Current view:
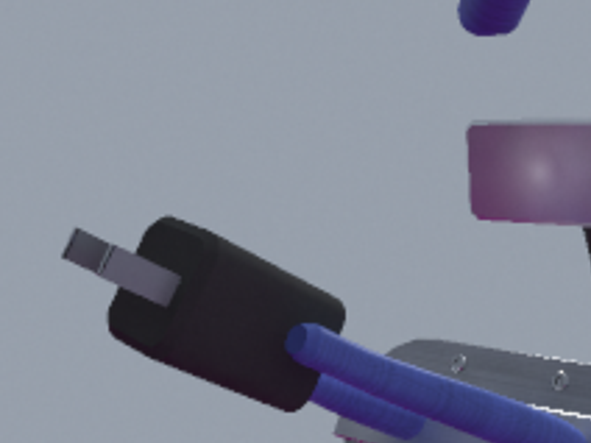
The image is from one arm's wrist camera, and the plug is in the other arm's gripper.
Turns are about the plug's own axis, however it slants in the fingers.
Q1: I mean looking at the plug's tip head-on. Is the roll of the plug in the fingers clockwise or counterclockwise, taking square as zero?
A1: Clockwise
